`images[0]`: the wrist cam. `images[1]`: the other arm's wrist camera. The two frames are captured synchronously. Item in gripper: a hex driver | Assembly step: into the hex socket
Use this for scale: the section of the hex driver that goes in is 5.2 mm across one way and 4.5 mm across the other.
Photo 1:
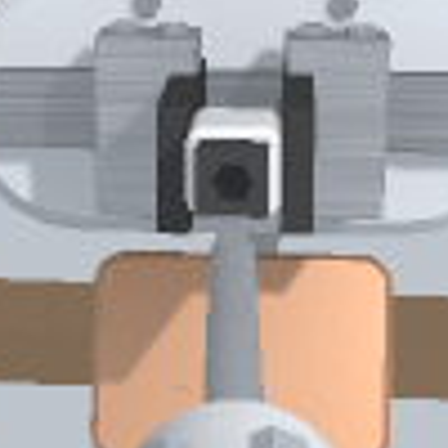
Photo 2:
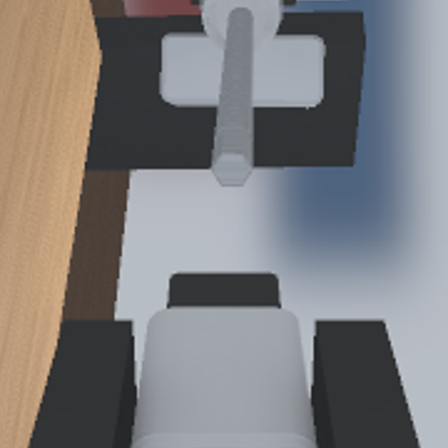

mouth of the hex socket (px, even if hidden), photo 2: (223, 314)
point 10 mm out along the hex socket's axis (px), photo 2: (223, 260)
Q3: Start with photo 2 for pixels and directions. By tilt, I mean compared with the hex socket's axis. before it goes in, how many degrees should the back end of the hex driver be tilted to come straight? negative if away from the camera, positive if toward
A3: +2°
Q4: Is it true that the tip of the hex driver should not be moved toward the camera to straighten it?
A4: Yes
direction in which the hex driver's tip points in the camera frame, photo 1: [0.00, -0.37, 0.93]
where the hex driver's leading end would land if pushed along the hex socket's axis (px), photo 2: (234, 304)
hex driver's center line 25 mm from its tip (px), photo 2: (235, 105)
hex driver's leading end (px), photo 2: (231, 171)
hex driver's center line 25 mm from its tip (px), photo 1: (232, 302)
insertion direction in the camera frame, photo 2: [0.00, 0.43, -0.90]
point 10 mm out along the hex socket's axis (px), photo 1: (229, 201)
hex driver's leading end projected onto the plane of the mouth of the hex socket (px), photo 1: (238, 192)
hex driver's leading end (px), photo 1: (232, 248)
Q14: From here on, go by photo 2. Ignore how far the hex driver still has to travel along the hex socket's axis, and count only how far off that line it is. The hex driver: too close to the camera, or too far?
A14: Too close
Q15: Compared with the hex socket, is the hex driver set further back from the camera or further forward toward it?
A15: Further forward
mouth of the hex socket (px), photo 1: (231, 184)
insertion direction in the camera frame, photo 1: [0.03, -0.39, 0.92]
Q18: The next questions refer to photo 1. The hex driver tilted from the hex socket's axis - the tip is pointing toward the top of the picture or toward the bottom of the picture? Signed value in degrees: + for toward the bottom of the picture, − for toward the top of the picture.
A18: 2
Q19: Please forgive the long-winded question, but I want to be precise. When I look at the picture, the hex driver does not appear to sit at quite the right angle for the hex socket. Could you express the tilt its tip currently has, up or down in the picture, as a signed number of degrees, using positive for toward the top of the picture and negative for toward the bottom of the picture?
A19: -2°
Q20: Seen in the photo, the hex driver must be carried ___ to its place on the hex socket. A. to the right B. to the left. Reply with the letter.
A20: B
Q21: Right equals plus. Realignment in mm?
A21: -1.0 mm
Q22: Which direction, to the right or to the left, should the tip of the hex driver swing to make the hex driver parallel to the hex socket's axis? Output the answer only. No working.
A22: right
